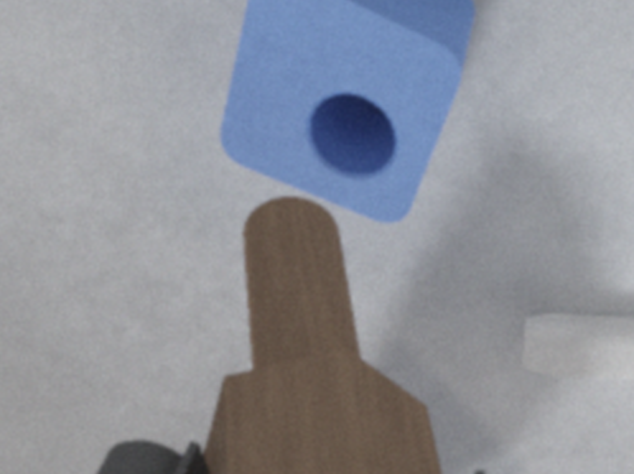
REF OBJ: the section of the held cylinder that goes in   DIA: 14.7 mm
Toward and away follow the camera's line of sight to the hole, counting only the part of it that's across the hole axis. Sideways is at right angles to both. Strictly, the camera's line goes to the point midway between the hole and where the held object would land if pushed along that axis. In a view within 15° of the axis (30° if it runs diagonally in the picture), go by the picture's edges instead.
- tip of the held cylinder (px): (292, 237)
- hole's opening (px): (352, 137)
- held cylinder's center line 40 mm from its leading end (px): (314, 425)
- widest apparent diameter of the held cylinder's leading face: 98 px
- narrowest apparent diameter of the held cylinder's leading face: 79 px
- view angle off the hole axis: 29 degrees
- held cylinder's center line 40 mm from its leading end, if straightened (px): (224, 411)
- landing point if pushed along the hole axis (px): (340, 112)
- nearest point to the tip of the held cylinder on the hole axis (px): (307, 263)
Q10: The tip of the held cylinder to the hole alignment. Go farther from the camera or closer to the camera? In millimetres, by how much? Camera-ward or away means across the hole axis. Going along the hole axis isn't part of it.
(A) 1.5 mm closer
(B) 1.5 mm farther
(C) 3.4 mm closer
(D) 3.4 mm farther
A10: D
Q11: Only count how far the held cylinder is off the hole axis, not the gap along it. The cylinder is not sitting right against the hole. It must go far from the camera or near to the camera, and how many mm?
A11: Far from the camera, by 3.4 mm.
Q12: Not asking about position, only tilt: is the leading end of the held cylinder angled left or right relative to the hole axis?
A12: left
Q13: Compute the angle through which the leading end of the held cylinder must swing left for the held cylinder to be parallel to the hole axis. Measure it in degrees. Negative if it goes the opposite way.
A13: -16
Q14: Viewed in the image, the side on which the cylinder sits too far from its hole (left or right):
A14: Left
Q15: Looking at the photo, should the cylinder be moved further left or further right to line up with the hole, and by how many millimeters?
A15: Further right, 3.5 mm
